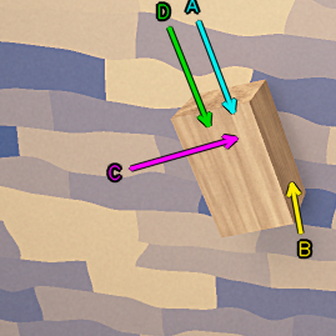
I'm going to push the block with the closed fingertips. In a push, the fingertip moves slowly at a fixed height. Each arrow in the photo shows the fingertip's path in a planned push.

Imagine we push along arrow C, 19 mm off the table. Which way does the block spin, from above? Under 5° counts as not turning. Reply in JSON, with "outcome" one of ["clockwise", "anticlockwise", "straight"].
{"outcome": "clockwise"}
